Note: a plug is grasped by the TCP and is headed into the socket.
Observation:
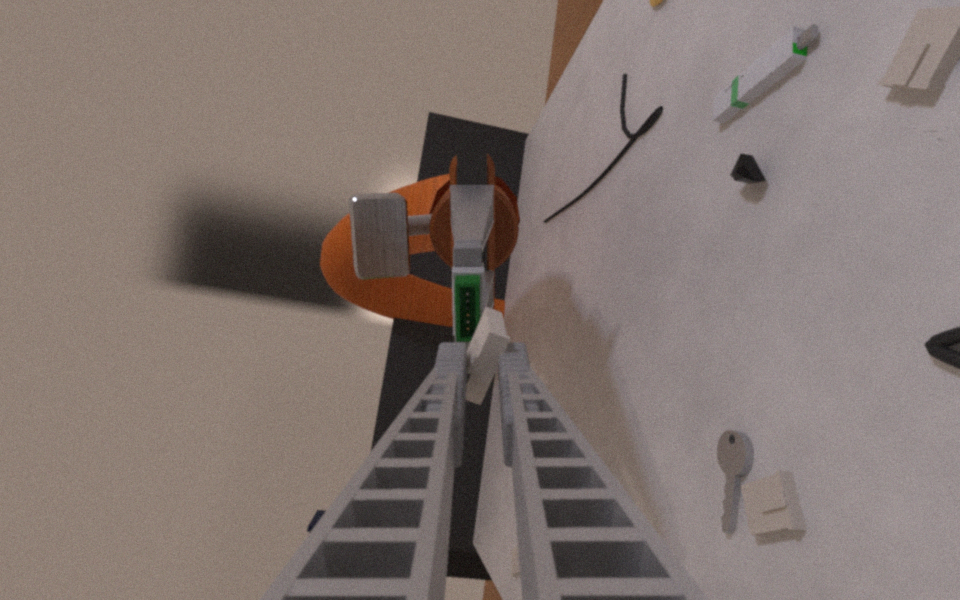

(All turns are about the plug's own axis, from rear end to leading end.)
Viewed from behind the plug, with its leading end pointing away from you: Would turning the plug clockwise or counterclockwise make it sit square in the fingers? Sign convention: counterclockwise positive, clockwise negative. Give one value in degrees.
22
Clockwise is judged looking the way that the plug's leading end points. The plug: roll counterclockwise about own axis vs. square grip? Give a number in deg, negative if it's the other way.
-22
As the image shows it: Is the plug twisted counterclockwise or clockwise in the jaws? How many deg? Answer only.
clockwise, 22°
